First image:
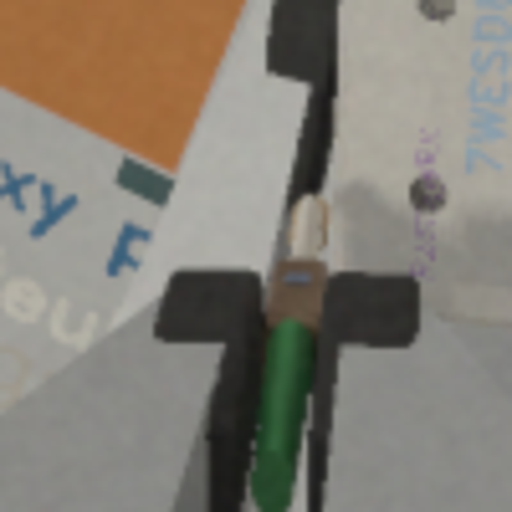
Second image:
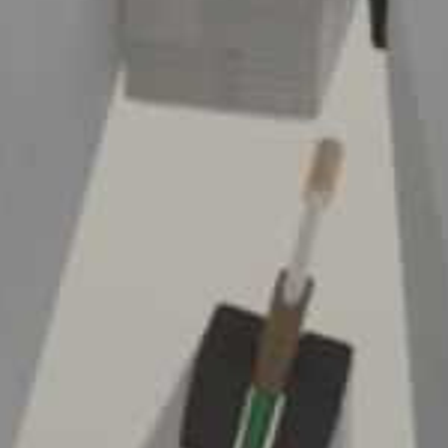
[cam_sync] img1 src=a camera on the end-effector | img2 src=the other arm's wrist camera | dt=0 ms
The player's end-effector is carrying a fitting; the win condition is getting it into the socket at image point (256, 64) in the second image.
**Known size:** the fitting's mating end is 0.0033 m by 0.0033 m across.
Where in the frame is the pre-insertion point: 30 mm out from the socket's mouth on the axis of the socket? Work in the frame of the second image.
(255, 278)
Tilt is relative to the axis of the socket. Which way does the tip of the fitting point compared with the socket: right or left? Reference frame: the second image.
Right
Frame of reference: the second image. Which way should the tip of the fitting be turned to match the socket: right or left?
Left
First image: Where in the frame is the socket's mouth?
(427, 194)
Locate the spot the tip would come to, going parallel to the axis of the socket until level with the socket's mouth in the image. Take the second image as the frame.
(333, 70)
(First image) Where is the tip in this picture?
(312, 212)
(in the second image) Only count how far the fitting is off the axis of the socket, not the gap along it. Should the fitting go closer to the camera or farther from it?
Farther
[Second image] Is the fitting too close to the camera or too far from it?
Too close
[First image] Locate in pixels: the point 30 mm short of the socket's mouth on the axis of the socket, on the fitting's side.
(360, 302)
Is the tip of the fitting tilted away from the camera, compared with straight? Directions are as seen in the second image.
No
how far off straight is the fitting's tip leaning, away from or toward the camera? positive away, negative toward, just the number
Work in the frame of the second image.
-3°
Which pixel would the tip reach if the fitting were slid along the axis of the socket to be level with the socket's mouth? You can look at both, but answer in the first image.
(336, 180)
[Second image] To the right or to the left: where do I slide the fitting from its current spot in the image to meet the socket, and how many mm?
To the left, 9 mm
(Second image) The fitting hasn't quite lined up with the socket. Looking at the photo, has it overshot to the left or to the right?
It has overshot to the right.
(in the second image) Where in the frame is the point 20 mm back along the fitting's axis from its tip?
(296, 277)
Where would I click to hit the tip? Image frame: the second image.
(330, 145)
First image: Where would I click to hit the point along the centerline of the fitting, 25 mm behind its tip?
(298, 306)
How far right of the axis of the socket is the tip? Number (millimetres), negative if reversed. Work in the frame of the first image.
-9
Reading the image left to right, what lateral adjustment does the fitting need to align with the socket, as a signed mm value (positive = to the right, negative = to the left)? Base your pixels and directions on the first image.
+9 mm
